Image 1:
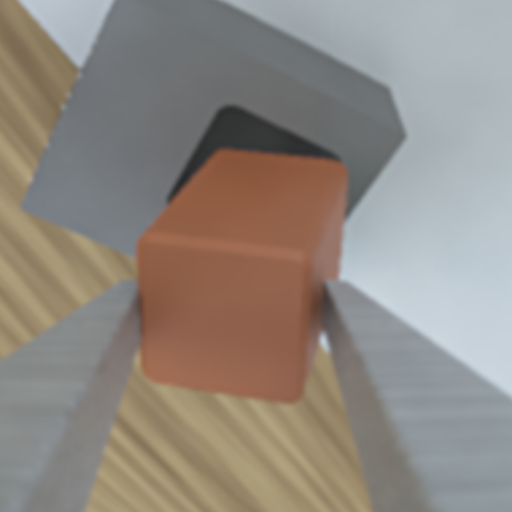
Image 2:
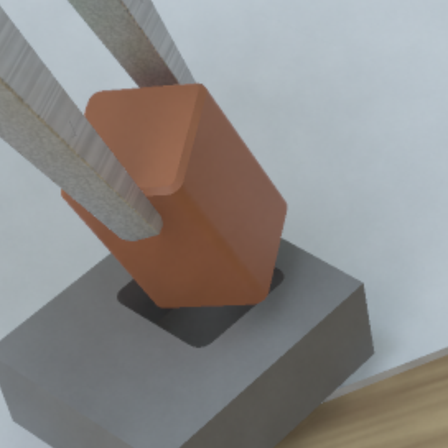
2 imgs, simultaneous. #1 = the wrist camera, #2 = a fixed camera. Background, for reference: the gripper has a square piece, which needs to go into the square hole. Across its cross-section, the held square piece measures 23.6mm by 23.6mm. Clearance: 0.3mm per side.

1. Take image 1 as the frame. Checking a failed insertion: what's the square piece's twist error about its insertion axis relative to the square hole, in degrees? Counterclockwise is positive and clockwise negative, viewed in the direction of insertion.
28°

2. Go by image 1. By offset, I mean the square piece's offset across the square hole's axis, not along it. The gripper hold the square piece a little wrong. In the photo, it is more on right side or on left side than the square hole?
Right side

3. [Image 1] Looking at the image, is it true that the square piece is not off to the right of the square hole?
No

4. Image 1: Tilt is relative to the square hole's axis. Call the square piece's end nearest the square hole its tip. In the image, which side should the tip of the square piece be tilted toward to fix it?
Left

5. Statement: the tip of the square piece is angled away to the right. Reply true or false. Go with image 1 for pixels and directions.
true

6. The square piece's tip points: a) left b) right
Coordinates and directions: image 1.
b

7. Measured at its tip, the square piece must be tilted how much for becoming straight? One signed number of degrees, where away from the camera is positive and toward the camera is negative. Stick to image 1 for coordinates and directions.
-12°

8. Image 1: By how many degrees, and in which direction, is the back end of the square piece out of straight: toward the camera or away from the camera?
12°, toward the camera

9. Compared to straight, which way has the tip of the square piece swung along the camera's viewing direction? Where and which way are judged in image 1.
Away from the camera

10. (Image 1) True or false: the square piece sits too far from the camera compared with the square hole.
True

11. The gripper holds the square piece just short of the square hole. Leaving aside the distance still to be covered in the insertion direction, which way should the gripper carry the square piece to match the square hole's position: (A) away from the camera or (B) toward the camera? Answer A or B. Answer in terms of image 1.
B

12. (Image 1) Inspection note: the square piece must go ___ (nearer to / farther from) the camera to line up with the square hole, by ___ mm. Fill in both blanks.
Nearer to, 4.3 mm
